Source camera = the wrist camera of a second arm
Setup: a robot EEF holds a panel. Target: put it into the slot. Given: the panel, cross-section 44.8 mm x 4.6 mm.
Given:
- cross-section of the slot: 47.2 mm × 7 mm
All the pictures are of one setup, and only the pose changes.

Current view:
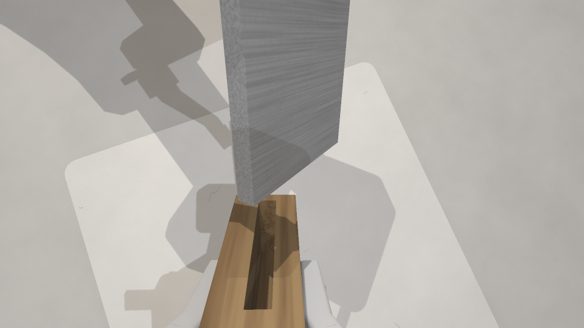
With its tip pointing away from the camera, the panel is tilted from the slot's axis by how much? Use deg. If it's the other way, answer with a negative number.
0
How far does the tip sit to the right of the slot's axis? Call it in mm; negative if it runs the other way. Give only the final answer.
10.6
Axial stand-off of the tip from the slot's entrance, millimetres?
26.9 mm

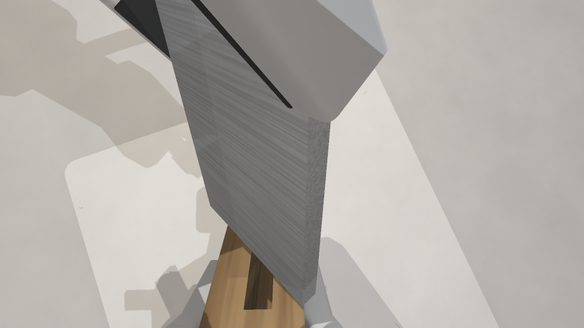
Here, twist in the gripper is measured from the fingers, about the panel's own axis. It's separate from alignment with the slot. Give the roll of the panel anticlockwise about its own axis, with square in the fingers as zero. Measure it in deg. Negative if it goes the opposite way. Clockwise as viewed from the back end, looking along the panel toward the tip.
7
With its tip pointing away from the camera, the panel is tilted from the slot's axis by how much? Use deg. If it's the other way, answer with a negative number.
11
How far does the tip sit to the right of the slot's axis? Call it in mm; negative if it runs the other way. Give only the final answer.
-2.7
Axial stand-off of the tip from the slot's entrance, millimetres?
4.9 mm

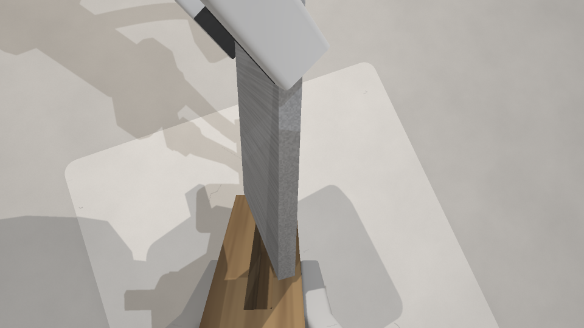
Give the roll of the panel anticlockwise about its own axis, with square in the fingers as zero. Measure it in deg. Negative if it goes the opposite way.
0
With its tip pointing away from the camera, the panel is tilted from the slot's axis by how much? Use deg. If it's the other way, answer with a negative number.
0
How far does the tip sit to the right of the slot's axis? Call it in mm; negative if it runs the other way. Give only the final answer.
0.4
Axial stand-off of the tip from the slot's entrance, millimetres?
2.9 mm

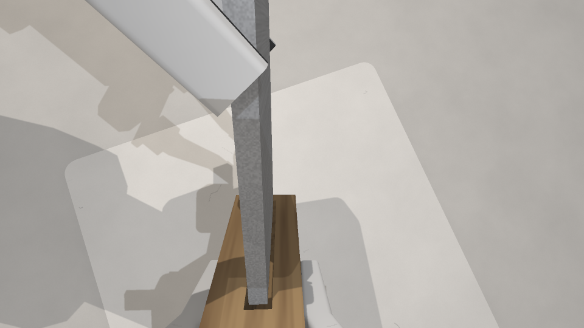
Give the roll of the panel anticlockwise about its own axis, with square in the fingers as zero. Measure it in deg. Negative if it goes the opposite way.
0
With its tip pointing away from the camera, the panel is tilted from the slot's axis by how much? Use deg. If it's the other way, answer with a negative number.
0
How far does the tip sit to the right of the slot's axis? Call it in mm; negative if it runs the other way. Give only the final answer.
0.0
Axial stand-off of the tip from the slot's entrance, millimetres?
0.3 mm

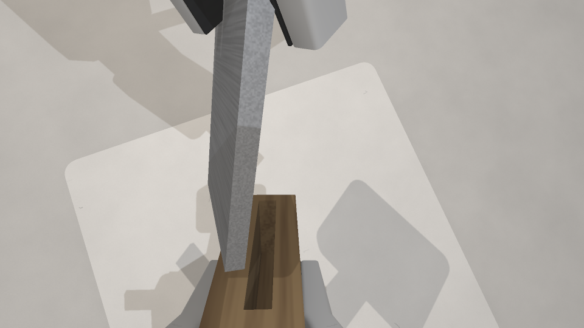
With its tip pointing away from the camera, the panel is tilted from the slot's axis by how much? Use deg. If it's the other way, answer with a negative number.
-3
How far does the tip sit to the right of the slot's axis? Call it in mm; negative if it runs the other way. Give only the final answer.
-12.1
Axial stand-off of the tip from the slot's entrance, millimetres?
10.1 mm

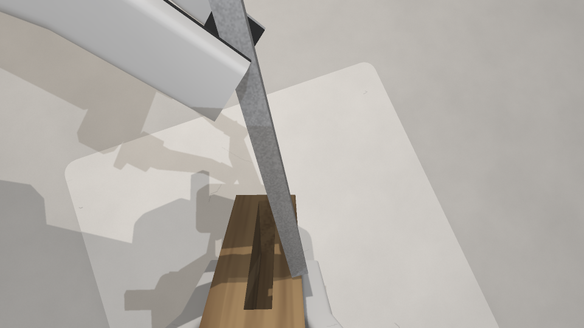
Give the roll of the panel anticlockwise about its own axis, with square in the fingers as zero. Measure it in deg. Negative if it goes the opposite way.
6
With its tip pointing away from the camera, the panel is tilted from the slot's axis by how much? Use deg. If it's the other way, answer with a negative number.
5
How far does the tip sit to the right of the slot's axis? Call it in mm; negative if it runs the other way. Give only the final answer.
8.5
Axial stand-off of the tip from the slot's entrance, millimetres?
3.1 mm

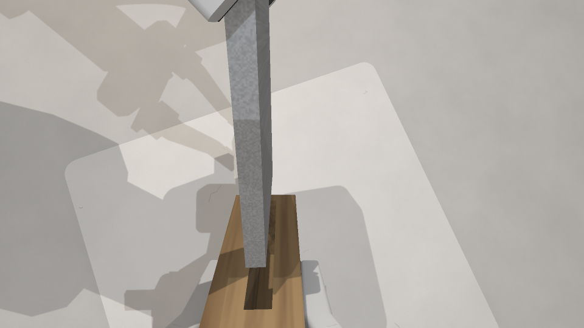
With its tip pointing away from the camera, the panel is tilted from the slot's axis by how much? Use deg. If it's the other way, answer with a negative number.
0
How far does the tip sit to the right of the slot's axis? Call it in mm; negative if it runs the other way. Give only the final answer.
0.0
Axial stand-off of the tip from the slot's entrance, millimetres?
12.7 mm

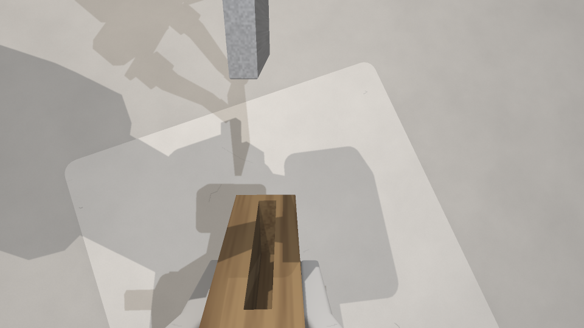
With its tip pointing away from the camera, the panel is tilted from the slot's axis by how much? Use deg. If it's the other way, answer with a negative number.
0
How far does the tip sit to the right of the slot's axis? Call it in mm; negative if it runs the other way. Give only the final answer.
0.0
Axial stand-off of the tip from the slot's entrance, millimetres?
54.6 mm
